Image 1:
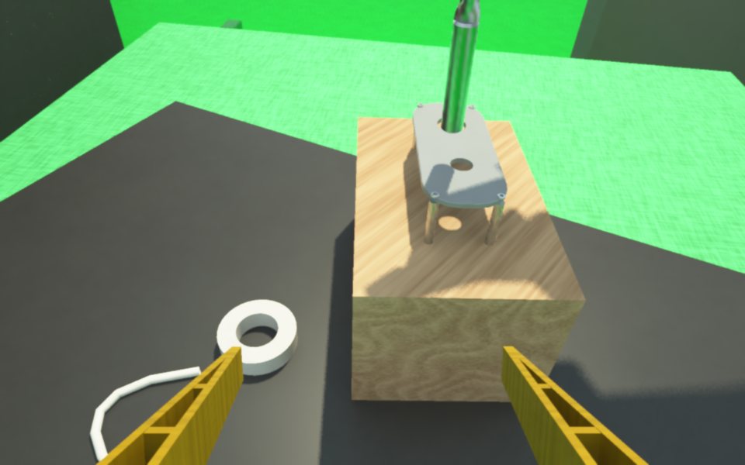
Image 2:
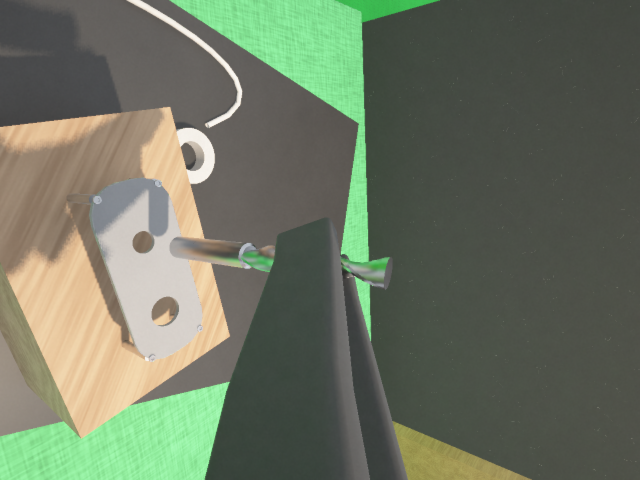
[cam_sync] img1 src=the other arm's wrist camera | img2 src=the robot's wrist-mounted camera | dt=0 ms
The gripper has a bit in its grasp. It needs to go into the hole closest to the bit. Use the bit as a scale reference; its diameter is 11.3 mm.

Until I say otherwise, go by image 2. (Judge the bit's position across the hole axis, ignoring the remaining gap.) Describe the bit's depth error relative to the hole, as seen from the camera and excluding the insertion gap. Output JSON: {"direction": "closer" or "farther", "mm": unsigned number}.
{"direction": "farther", "mm": 8}

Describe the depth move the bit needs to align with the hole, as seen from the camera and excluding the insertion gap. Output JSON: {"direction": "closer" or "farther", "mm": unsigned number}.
{"direction": "closer", "mm": 8}

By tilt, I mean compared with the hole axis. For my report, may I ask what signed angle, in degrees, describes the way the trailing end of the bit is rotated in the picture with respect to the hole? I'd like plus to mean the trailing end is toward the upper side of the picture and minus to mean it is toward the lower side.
+2°

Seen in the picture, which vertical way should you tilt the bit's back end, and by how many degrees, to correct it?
Down, 2°

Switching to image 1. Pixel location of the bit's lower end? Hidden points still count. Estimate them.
(451, 129)

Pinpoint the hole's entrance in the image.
(461, 164)

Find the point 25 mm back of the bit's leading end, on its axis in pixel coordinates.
(457, 83)

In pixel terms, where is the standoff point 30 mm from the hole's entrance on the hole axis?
(471, 113)

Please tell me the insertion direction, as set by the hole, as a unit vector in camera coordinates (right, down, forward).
[-0.03, 0.75, 0.67]

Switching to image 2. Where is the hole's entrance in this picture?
(143, 242)

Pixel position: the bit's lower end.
(177, 247)

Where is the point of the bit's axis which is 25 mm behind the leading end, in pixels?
(207, 250)

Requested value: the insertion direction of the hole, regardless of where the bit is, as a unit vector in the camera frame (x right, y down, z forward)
[-0.79, -0.10, 0.61]

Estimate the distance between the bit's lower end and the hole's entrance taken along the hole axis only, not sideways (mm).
19

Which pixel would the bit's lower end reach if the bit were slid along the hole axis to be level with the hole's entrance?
(158, 243)

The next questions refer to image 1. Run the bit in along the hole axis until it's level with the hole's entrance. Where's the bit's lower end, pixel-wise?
(446, 160)

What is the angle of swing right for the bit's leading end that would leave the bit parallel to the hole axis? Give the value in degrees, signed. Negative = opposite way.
-1
